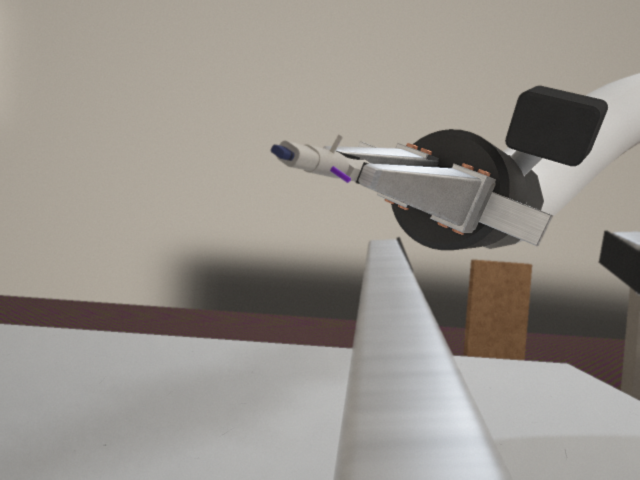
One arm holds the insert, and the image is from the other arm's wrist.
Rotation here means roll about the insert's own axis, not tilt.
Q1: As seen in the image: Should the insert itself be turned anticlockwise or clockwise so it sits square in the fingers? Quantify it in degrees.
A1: Anticlockwise, 10 degrees
